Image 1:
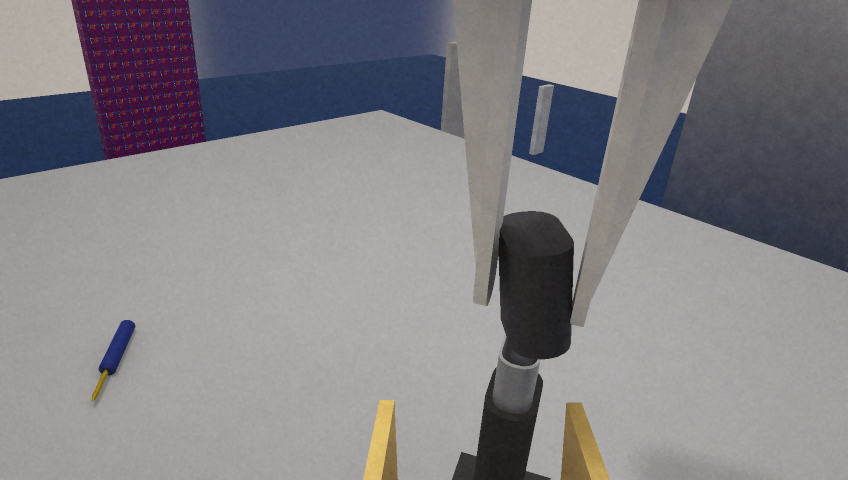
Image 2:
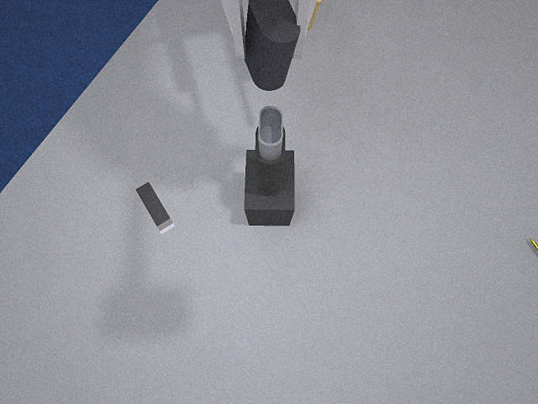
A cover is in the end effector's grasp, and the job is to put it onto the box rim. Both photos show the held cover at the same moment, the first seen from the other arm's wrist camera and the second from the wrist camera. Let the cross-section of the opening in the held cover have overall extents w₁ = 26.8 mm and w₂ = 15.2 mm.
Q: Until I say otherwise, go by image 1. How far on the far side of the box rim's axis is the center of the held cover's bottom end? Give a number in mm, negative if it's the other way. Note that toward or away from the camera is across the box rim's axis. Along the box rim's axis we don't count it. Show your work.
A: Image 1: leading end at (534, 329), box rim at (522, 345)
Image 2: leading end at (264, 66), box rim at (270, 125)
Let g be the gap along the axis, d the offset away from image 1's camera, and s the offset to the right in image 1
s ≈ 2.7 mm
In image 1 it looks 5.2 mm out along the axis: 0.8 g + 0.6 d - 0.01 s = 5.2
In image 2 it looks 29.1 mm out along the axis: 0.5 g - 0.87 d - 0.04 s = 29.1
Solving: g = 22.2 mm, d = -20.8 mm
Final answer: -20.8
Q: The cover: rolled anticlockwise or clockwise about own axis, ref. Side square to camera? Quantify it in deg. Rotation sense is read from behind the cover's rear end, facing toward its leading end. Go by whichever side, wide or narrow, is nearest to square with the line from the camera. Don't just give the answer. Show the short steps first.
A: Across its leading end, its midline runs from (504, 332) to (563, 326)
Square to the camera, that would run from (504, 328) to (564, 330)
So it's rolled about 13° anticlockwise
Final answer: 13 degrees anticlockwise
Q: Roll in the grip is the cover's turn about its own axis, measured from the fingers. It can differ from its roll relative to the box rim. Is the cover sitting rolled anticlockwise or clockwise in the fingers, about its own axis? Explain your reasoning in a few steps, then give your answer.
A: Across its leading end, its midline runs from (504, 332) to (563, 326)
Square in the fingers, that would run from (504, 326) to (564, 332)
So it's rolled about 21° anticlockwise
Final answer: Anticlockwise
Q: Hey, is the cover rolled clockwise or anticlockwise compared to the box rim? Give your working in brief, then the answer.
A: Across its leading end, its midline runs from (504, 332) to (563, 326)
Matched to the box rim, that would run from (504, 326) to (564, 332)
So it's rolled about 22° anticlockwise
Final answer: Anticlockwise
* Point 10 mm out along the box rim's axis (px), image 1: (526, 321)
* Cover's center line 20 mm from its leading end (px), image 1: (533, 269)
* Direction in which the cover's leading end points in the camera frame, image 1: [0.09, 0.90, 0.43]
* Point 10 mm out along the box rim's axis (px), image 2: (270, 115)
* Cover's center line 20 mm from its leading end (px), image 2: (270, 36)
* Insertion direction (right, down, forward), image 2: [0.00, 0.27, 0.96]
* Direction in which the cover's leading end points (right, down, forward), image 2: [-0.15, 0.27, 0.95]
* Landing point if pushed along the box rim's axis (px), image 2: (264, 93)
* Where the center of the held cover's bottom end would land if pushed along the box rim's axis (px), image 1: (523, 387)
